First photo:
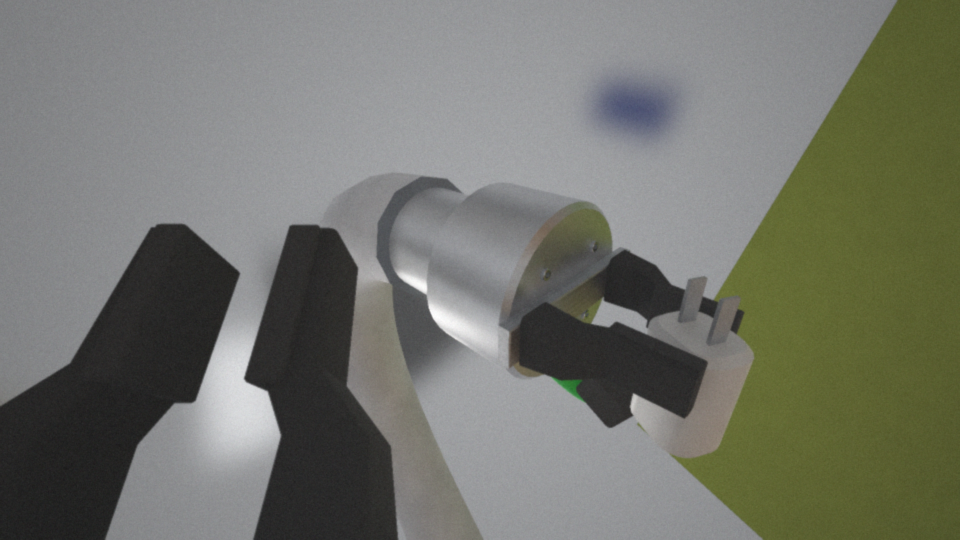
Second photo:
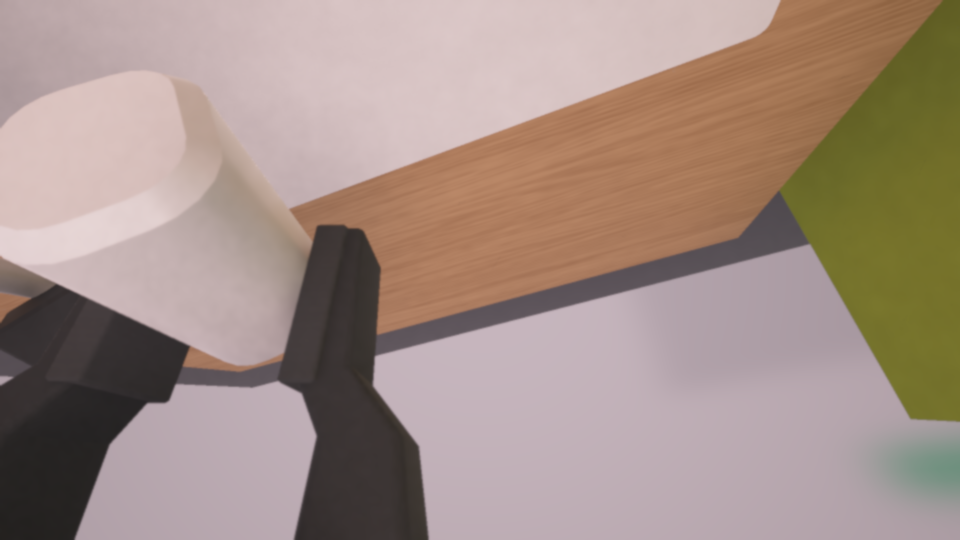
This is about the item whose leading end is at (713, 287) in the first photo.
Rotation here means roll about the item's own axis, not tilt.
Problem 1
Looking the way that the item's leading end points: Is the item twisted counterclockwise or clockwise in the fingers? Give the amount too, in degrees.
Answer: 29° counterclockwise
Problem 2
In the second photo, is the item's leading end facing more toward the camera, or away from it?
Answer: Away
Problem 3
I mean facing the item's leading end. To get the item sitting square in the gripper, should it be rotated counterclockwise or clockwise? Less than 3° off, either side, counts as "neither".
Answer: Counterclockwise
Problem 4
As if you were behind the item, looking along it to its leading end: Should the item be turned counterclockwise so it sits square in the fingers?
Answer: No
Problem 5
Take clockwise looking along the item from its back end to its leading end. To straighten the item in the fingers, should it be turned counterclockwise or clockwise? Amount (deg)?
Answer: 29° clockwise
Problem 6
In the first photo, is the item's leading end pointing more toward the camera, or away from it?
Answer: Toward
